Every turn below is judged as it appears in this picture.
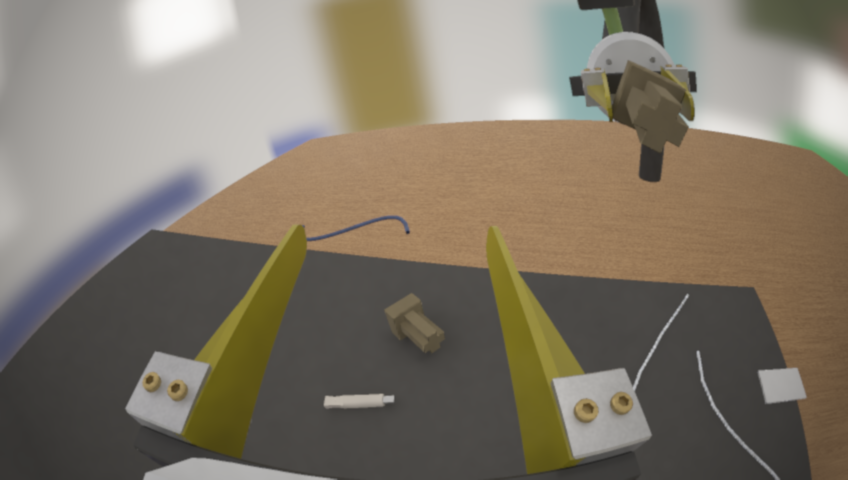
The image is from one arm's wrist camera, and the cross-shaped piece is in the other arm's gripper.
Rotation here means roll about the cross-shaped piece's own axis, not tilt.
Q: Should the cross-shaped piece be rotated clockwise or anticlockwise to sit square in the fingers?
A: anticlockwise
